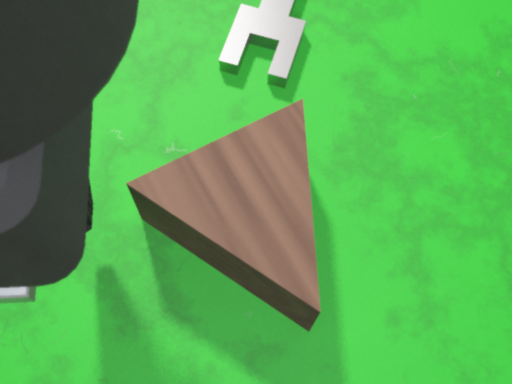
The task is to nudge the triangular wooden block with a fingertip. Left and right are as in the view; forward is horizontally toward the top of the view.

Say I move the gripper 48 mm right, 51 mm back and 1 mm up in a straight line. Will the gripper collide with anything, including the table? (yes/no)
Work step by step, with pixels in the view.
Path of the gripper's tip: (84, 216) to (213, 362)
Height above the table: 18 mm to 19 mm
Nothing is in the way.
Answer: no
